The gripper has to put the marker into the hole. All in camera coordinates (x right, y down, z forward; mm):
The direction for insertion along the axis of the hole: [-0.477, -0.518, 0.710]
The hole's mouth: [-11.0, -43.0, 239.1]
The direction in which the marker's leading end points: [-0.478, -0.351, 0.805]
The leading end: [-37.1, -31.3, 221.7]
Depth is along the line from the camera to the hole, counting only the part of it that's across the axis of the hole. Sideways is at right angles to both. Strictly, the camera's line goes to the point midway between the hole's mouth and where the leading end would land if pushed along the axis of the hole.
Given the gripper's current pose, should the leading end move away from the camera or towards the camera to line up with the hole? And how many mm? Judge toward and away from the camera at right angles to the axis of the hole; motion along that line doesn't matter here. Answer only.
Away, 20 mm

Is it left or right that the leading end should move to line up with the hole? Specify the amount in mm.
Right, 26 mm

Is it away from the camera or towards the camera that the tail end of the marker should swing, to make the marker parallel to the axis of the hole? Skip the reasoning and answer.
Away

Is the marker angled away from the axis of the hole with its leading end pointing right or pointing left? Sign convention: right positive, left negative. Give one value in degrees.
-7
